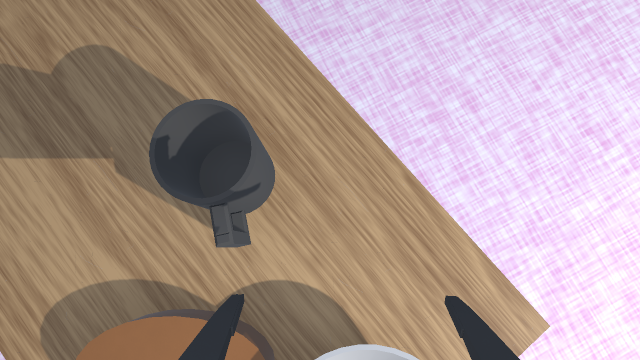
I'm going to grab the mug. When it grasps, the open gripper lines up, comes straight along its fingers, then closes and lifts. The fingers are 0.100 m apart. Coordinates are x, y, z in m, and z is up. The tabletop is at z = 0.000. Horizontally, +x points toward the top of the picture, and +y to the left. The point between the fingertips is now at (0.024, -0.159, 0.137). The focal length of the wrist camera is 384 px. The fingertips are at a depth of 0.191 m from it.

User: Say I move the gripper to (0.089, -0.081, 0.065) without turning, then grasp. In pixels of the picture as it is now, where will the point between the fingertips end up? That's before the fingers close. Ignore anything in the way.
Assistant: (229, 189)

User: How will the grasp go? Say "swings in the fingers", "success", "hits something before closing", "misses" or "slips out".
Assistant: success
